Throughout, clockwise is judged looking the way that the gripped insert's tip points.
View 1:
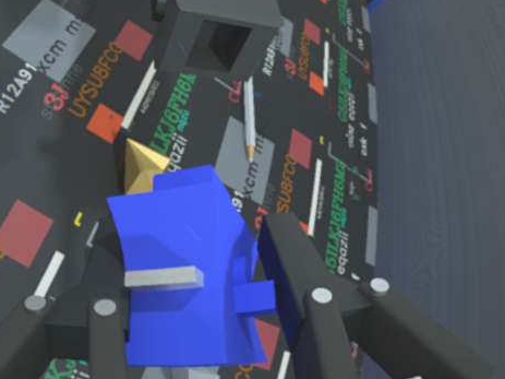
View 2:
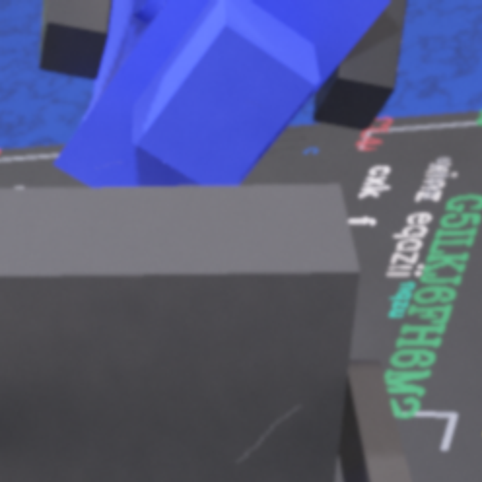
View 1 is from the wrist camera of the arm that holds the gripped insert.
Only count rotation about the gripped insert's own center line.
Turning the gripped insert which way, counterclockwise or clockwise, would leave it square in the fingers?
Clockwise
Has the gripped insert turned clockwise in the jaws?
No
